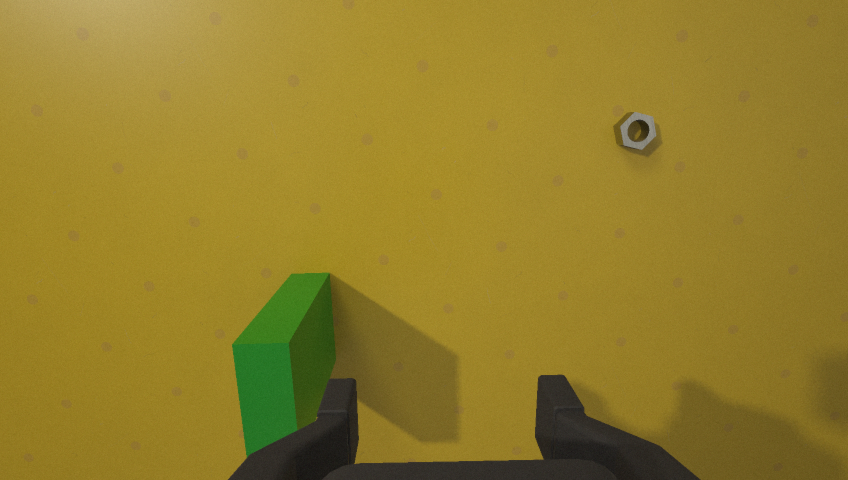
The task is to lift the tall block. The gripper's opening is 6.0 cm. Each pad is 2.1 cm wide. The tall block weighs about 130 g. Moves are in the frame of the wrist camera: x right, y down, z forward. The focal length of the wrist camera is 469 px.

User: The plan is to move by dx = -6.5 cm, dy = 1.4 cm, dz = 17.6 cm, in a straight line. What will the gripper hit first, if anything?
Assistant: The tall block

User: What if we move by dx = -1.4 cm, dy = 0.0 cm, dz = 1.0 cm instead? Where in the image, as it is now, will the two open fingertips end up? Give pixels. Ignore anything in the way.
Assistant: [322, 400] and [490, 397]

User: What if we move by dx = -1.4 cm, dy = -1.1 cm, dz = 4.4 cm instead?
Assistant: [340, 346] and [480, 344]

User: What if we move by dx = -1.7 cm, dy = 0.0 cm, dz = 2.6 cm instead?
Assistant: [322, 386] and [475, 383]

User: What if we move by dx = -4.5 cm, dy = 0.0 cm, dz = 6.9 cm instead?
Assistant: [284, 358] and [408, 356]

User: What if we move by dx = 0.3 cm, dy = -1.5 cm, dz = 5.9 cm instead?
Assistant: [382, 331] and [512, 329]

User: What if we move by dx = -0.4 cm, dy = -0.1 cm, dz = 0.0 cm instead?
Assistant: [344, 406] and [522, 402]

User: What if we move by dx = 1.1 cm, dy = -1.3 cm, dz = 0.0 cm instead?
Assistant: [390, 370] and [568, 367]

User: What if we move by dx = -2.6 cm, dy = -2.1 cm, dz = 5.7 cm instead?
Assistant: [319, 318] and [450, 317]
